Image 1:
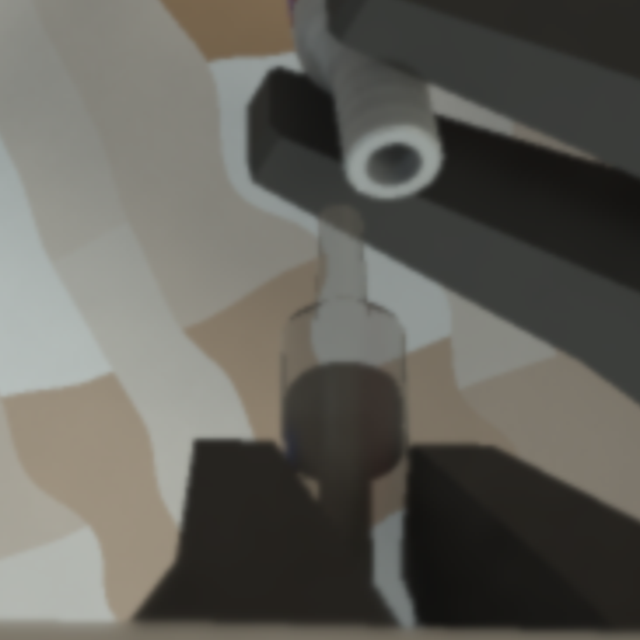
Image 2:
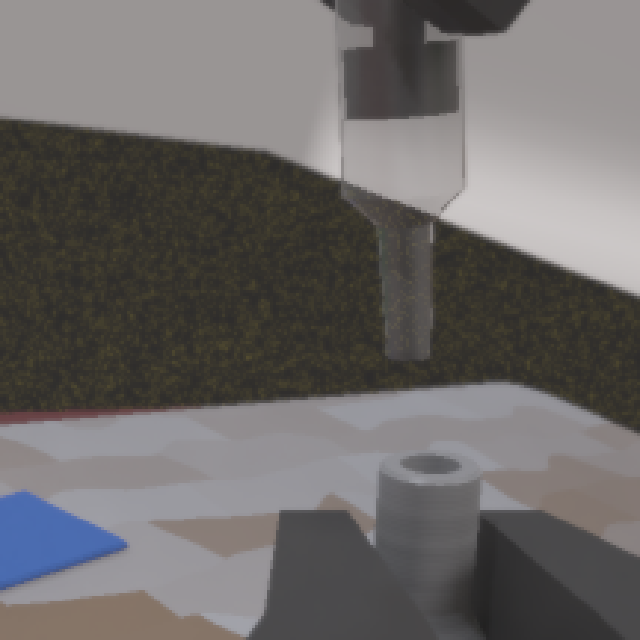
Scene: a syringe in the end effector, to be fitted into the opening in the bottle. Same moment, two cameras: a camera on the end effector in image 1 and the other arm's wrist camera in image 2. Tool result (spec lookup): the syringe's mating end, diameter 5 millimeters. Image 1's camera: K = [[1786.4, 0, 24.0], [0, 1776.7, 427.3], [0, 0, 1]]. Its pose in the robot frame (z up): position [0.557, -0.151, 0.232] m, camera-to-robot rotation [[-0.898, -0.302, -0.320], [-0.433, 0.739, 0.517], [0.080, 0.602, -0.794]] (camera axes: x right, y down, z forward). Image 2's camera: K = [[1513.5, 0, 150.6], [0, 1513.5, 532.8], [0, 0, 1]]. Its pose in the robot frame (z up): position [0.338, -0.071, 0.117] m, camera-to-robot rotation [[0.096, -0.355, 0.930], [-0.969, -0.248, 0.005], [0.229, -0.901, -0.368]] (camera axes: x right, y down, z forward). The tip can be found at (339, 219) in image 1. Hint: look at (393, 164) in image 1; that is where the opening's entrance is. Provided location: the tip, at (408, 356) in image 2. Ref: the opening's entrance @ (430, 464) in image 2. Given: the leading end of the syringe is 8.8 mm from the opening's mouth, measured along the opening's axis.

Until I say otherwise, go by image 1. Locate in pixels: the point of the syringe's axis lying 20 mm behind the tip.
(342, 378)
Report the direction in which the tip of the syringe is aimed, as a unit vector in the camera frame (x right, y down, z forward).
[0.09, -0.79, 0.61]
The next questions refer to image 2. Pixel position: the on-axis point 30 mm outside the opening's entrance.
(453, 134)
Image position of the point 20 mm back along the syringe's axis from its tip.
(402, 140)
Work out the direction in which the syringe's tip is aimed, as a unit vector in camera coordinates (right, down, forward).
[0.08, 0.95, 0.31]
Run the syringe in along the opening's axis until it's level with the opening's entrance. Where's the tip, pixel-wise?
(403, 444)
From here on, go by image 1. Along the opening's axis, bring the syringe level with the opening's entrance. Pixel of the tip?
(331, 159)
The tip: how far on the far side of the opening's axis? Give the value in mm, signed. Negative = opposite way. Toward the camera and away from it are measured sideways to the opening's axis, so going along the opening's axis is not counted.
-2.2
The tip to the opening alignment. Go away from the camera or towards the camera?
away
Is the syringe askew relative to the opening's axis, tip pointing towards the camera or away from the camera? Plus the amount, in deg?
2.3° towards
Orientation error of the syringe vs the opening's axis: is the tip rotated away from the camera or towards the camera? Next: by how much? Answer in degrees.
2.3° towards
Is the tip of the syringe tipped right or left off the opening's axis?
right
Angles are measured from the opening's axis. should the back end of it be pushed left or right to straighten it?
right
